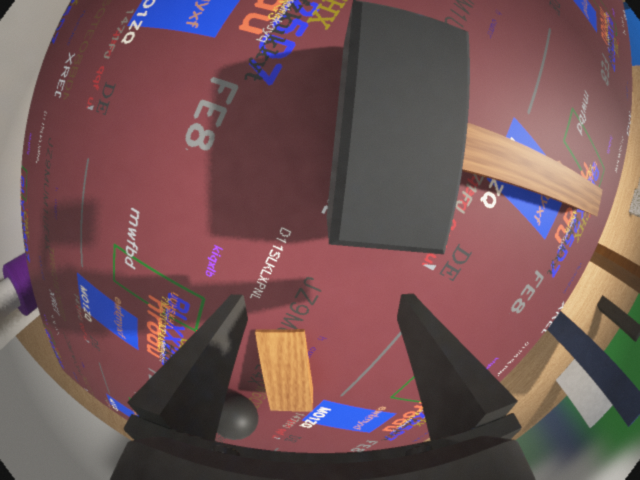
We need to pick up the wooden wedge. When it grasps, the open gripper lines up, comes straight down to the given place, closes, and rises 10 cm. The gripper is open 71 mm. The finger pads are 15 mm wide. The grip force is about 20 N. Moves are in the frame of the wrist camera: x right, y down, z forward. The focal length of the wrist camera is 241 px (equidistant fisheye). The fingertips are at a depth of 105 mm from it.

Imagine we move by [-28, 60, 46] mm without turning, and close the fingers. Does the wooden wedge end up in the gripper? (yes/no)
yes
